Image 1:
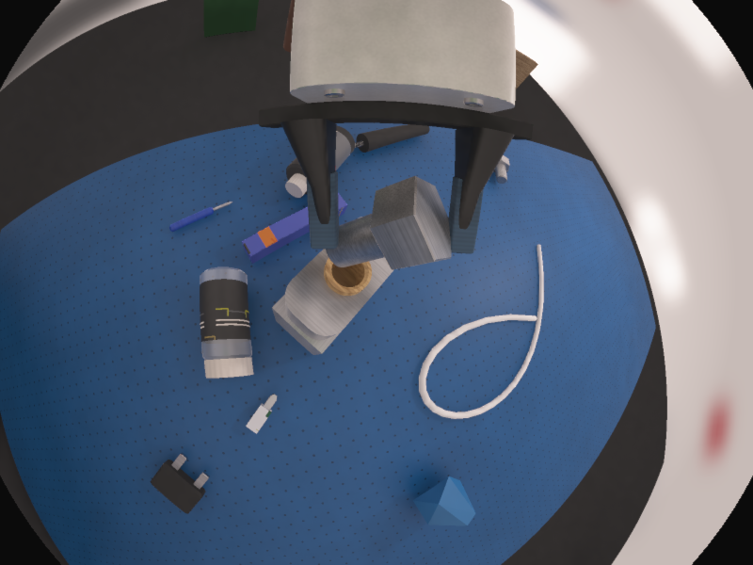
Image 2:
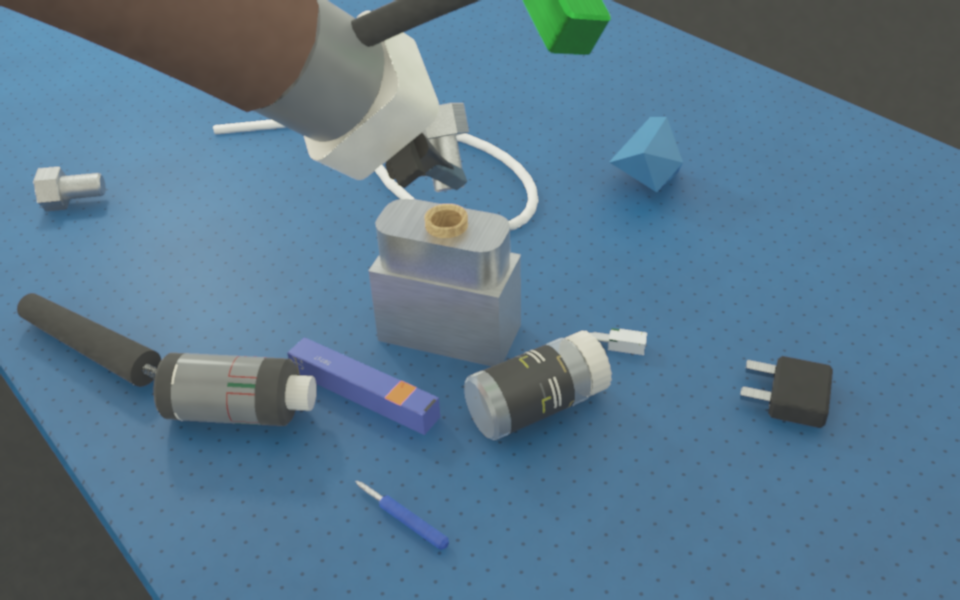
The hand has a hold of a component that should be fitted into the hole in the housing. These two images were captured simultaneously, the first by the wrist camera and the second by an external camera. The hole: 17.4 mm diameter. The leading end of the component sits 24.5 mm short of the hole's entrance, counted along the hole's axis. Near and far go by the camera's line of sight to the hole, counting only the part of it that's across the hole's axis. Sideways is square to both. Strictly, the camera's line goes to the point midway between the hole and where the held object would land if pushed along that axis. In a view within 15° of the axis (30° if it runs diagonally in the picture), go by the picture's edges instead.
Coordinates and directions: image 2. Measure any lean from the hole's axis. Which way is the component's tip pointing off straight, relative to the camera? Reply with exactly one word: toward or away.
toward
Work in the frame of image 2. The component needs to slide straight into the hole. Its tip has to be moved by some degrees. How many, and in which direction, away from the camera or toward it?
34 degrees, away from the camera.
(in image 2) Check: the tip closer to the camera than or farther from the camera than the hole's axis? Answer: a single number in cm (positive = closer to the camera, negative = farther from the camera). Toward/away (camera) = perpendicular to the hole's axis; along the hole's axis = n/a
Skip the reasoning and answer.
1.02
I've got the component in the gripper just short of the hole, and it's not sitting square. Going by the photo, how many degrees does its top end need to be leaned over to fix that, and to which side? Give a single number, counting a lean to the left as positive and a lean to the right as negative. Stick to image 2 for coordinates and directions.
-7°
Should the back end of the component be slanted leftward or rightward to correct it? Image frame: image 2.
It should be slanted rightward.
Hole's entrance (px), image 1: (349, 269)
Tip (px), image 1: (337, 248)
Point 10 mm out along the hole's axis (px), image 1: (354, 262)
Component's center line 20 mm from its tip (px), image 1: (377, 235)
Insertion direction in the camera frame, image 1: [-0.32, 0.28, 0.90]
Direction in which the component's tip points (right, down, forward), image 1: [-0.81, 0.15, 0.57]
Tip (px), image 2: (450, 189)
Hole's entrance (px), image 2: (446, 216)
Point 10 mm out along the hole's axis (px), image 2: (445, 201)
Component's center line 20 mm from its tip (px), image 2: (443, 152)
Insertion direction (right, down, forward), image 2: [0.03, 0.76, 0.65]
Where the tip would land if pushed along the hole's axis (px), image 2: (452, 227)
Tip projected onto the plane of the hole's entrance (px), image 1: (328, 268)
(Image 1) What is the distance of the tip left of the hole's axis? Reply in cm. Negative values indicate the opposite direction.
0.95
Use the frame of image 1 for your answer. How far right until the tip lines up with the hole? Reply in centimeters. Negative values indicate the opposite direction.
0.95
